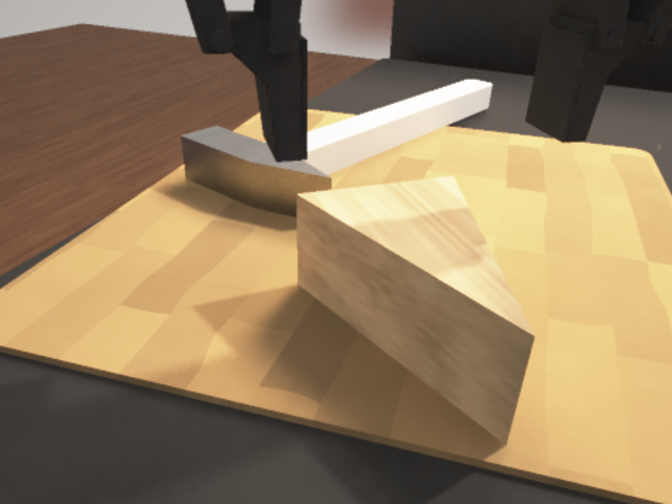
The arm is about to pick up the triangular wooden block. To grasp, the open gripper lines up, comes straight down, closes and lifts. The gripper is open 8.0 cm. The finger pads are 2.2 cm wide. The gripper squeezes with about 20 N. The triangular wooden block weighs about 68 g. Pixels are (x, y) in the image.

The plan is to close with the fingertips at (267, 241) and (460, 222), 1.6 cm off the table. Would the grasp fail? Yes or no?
No
